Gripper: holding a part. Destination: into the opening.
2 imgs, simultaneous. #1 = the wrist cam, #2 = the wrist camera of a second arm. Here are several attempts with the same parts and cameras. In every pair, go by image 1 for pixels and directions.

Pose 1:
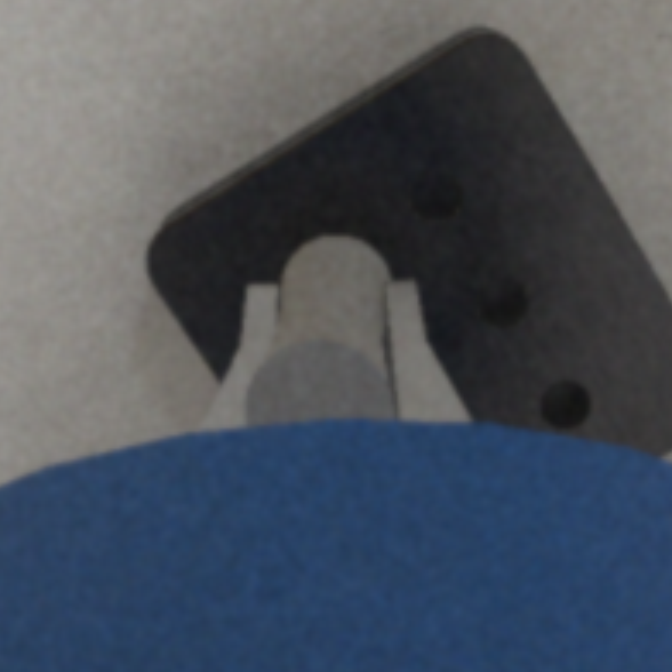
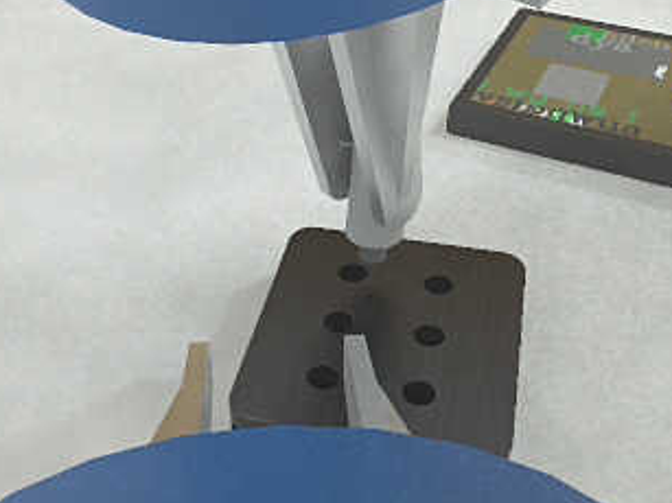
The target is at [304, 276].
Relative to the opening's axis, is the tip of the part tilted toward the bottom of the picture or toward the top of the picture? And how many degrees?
Down, 2.1°

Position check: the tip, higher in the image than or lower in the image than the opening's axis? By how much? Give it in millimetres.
Higher, 2 mm
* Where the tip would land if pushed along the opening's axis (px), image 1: [338, 263]
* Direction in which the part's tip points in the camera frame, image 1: [0.03, -0.16, 0.99]

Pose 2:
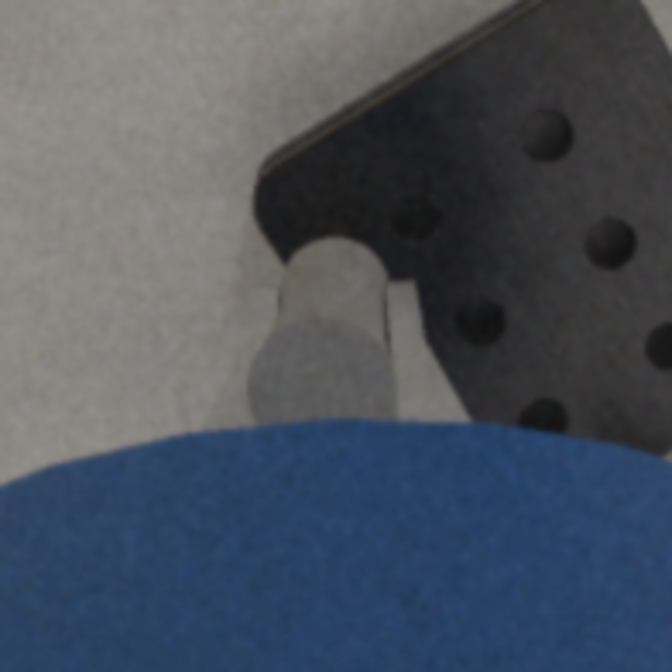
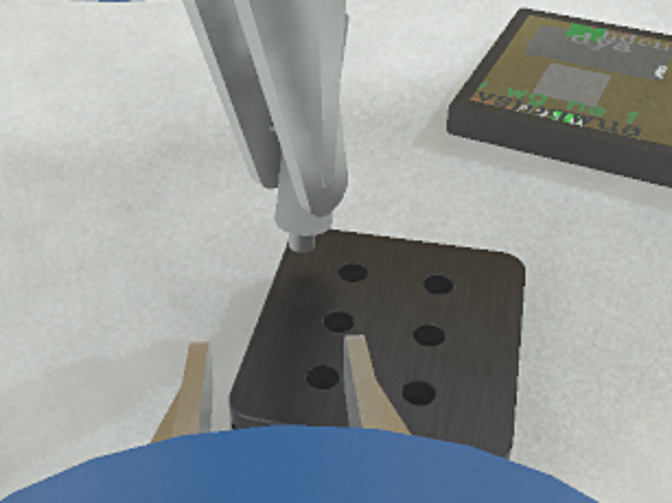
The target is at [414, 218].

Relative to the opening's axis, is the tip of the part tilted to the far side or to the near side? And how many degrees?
Far side, 7.2°

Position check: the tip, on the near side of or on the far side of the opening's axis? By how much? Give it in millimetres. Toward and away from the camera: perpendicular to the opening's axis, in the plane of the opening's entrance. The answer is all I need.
Far side, 5 mm
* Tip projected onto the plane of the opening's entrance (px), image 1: [335, 268]
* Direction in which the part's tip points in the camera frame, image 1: [0.02, -0.11, 0.99]

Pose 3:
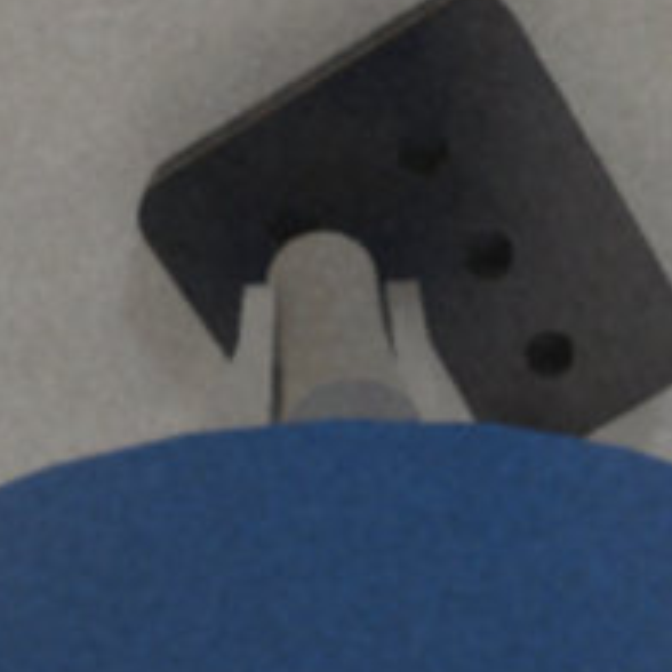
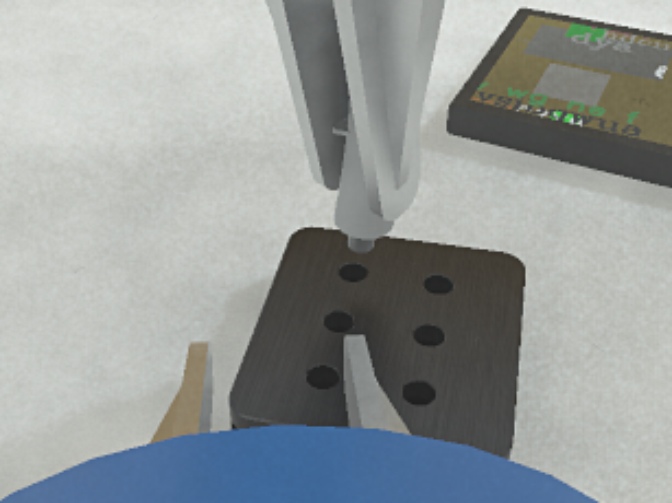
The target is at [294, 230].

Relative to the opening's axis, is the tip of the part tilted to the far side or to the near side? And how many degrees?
Far side, 2.1°

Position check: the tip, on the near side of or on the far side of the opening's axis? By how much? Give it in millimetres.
Far side, 1 mm
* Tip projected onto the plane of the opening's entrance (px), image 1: [318, 240]
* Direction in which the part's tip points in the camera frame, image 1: [-0.07, -0.24, 0.97]

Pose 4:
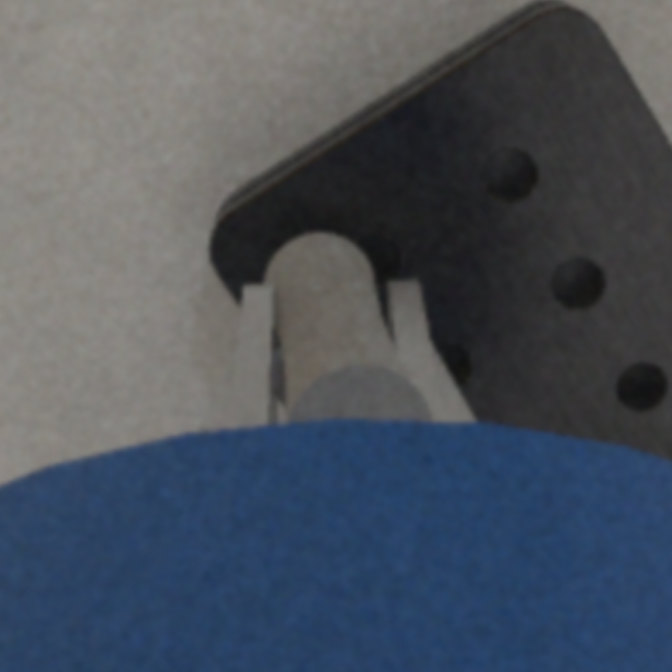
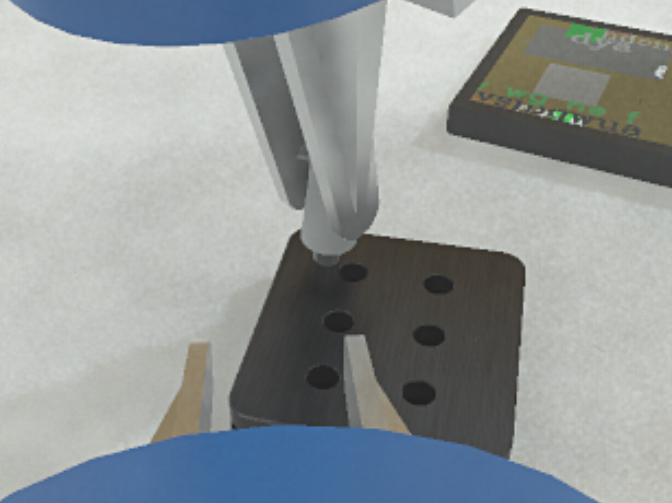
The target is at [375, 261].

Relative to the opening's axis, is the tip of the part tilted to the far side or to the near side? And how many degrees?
Far side, 0.4°

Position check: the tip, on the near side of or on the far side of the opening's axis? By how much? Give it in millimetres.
Far side, 1 mm
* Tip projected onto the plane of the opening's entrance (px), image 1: [314, 270]
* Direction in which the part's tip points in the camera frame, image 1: [-0.09, -0.21, 0.97]

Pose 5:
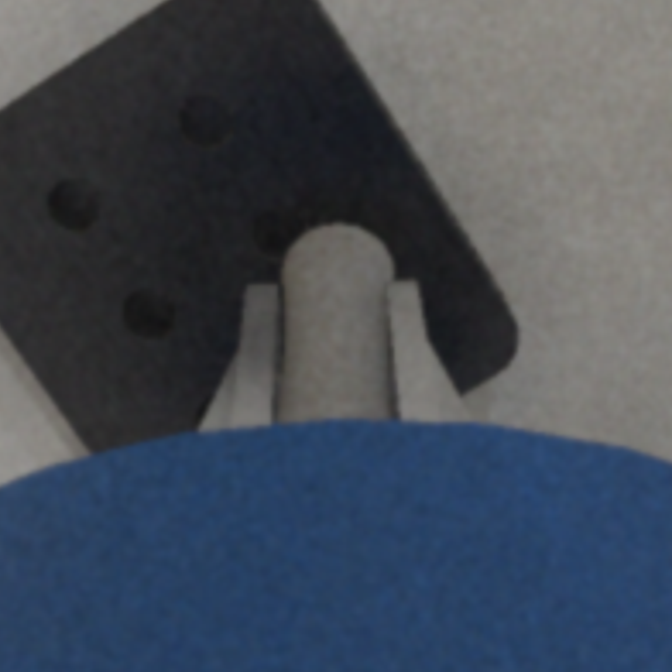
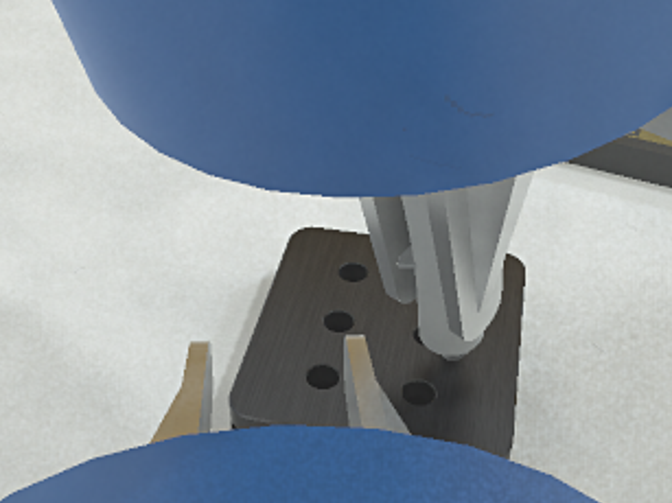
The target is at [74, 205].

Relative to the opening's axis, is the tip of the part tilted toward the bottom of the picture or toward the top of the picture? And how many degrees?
Up, 12.7°

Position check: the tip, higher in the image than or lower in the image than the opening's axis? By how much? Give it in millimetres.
Lower, 5 mm
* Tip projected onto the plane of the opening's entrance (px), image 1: [338, 244]
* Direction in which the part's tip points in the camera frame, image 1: [0.01, -0.42, 0.91]
